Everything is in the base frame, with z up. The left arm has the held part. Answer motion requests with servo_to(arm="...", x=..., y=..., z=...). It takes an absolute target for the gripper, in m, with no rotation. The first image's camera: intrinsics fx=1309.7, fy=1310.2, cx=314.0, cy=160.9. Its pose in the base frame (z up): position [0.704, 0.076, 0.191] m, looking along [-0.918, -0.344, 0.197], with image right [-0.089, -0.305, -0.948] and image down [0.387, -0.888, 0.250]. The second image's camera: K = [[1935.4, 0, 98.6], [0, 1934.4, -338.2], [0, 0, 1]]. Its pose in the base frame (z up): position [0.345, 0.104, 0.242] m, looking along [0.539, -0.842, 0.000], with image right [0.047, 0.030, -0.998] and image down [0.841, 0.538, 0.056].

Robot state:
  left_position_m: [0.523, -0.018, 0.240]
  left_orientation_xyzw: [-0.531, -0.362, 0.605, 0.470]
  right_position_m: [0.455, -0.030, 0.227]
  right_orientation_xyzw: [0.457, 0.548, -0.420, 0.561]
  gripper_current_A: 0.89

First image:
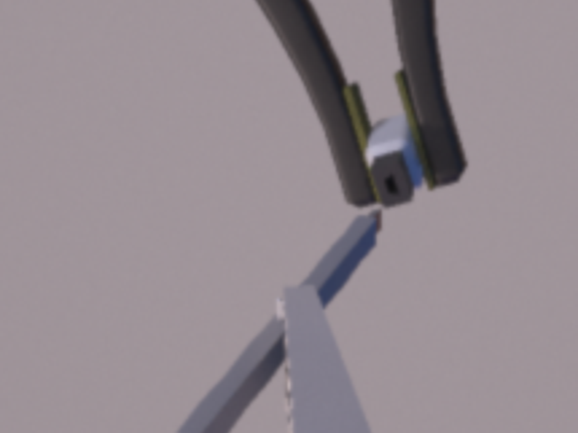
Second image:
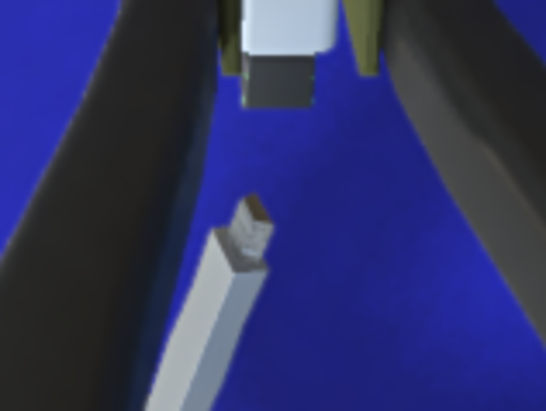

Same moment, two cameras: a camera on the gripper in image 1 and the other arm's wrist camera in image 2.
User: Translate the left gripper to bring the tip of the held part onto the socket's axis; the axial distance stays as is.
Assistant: servo_to(arm="left", x=0.523, y=-0.019, z=0.239)

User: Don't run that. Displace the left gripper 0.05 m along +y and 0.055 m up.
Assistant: servo_to(arm="left", x=0.523, y=0.032, z=0.295)
